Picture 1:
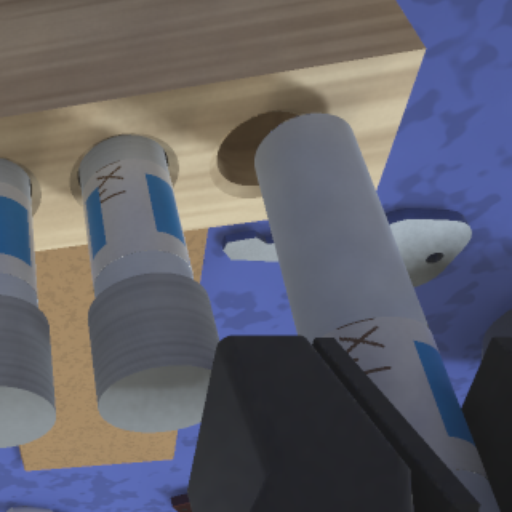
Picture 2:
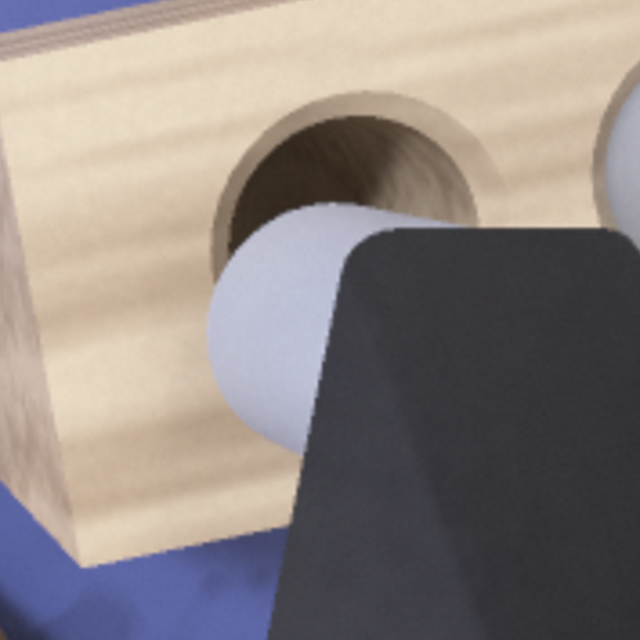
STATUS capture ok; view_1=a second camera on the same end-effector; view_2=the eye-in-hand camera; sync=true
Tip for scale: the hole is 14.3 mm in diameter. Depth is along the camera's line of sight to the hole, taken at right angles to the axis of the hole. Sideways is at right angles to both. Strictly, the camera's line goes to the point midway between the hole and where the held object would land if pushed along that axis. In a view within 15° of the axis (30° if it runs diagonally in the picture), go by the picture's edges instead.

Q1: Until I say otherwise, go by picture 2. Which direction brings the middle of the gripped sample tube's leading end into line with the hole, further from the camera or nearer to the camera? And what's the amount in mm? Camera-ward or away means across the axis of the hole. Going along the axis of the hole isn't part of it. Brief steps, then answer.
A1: Picture 2: leading end at (322, 326), hole at (363, 245)
Picture 1: leading end at (301, 148), hole at (266, 156)
Let g be the gap along the axis, d the offset away from picture 2's camera, and s the offset downward in picture 2
s ≈ 4.9 mm
In picture 2 it looks -0.7 mm out along the axis: 0.35 g + 0.94 d - 0.05 s = -0.7
In picture 1 it looks 0.8 mm out along the axis: 0.7 g - 0.56 d - 0.45 s = 0.8
Solving: g = 3.0 mm, d = -1.6 mm
Answer: 1.6 mm further

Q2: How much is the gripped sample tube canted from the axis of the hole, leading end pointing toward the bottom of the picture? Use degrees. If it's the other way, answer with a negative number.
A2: +1
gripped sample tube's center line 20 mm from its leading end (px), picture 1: (334, 250)
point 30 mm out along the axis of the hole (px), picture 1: (321, 312)
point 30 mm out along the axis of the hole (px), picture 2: (612, 316)
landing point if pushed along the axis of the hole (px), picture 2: (304, 319)
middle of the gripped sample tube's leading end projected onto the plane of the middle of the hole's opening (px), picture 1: (296, 134)

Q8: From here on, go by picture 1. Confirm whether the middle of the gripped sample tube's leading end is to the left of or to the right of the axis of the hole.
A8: right

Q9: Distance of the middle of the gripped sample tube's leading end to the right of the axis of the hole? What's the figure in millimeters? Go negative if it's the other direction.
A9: +4.9
